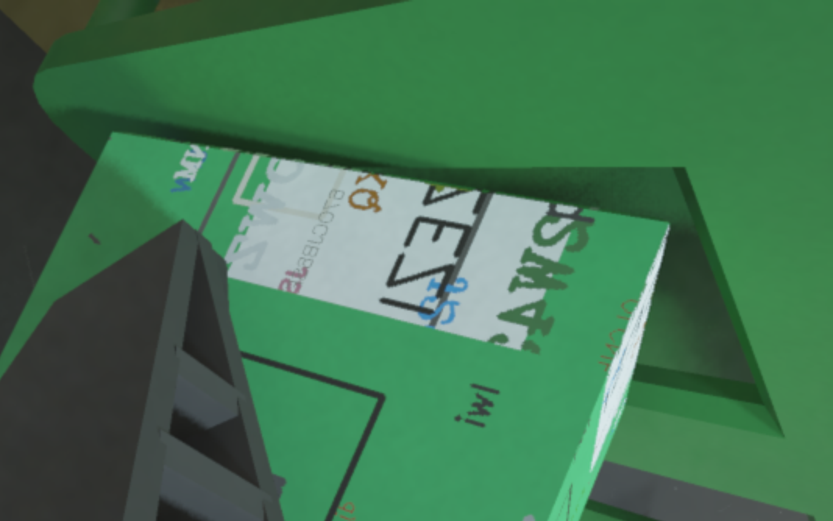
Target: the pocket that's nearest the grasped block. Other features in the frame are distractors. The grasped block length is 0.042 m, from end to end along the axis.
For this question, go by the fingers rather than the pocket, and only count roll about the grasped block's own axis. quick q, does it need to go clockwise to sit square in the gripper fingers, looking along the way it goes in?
no
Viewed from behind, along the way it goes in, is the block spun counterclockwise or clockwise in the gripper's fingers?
clockwise
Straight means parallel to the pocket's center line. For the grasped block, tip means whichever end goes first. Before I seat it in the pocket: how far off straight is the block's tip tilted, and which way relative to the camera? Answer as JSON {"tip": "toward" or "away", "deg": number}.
{"tip": "away", "deg": 3}
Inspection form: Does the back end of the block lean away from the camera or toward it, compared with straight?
The back end leans 3° toward the camera.
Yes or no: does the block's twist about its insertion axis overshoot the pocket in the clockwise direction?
Yes
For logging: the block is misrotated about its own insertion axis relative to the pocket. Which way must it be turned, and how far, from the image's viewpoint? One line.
counterclockwise 19 degrees
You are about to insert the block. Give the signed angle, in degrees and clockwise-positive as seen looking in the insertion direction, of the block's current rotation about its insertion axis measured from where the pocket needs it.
+19°
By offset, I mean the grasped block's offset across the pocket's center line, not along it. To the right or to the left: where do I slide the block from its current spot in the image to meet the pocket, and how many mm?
To the right, 6 mm
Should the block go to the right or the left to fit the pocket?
It should go to the right.
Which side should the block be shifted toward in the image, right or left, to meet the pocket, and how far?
Right, 6 mm
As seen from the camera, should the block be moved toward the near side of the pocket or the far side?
far
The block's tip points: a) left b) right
a
